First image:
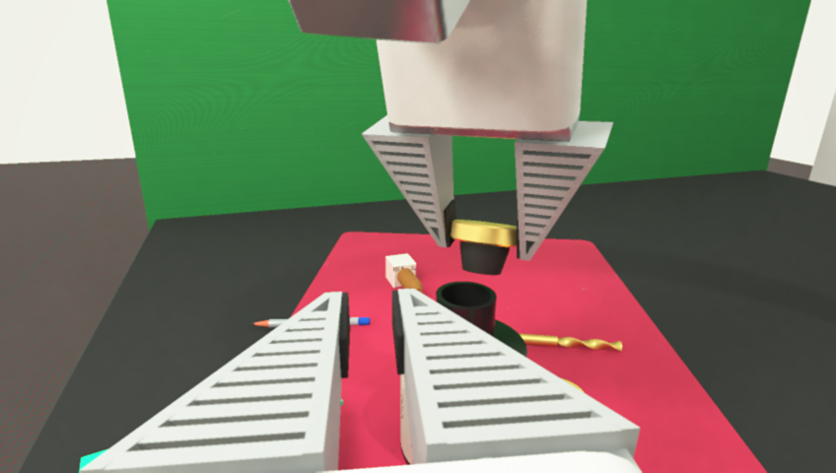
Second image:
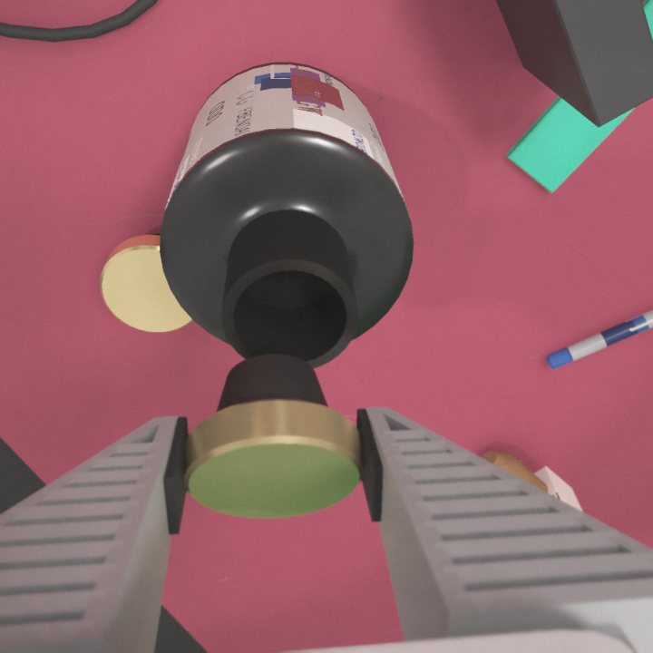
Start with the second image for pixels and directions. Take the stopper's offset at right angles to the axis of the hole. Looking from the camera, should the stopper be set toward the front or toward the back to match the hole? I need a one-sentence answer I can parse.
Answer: It should be set toward the front.
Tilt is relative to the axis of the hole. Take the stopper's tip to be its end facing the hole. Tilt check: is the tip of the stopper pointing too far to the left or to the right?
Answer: left
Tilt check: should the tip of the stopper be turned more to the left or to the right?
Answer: right
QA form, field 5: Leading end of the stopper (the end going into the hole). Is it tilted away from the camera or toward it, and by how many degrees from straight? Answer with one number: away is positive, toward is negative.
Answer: -16°
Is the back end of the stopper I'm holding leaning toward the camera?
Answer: No.
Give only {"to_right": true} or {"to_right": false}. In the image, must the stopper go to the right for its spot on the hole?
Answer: {"to_right": true}
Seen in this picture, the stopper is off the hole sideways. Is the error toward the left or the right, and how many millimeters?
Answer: Toward the left, 5 mm
